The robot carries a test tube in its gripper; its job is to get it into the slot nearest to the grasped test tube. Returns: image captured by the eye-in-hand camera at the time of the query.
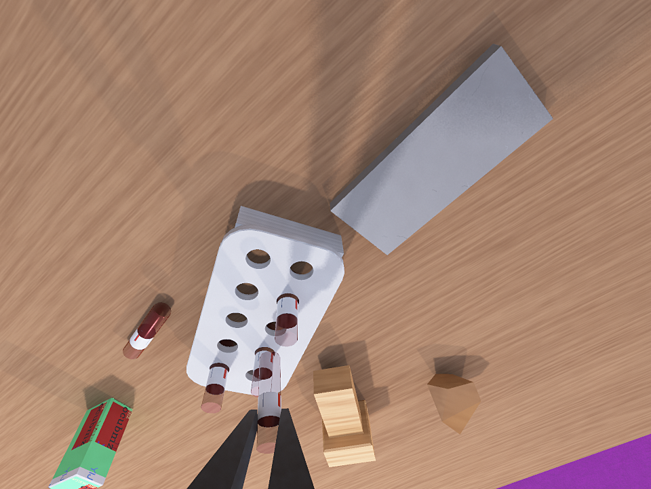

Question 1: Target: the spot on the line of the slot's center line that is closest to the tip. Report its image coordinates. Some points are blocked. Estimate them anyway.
[273, 353]
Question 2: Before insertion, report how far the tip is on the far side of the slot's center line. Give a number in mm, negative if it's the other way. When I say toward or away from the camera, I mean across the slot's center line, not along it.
2
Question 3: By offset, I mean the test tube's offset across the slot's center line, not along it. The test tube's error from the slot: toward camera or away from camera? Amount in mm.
Away from camera, 2 mm.
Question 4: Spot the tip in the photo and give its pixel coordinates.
[269, 356]
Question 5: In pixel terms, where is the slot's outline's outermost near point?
[276, 321]
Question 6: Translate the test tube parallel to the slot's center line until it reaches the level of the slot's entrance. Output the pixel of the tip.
[272, 331]
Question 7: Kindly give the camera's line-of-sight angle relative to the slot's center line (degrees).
48°
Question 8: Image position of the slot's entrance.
[275, 329]
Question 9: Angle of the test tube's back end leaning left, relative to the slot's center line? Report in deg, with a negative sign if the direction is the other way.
-4
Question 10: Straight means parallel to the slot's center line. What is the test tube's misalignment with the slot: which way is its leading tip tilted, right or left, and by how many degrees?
Left, 4 degrees
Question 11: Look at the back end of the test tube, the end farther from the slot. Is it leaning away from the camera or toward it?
Away
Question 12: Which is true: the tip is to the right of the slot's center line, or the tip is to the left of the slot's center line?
left
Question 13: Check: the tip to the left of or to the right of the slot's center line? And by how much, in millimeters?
left, 2 mm
